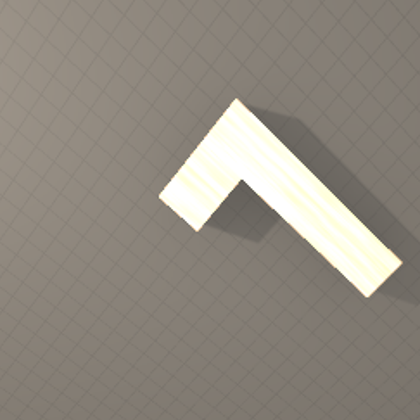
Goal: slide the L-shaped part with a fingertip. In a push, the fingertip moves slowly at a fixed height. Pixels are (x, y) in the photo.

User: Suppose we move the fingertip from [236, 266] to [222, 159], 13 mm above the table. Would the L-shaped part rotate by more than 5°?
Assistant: Yes.
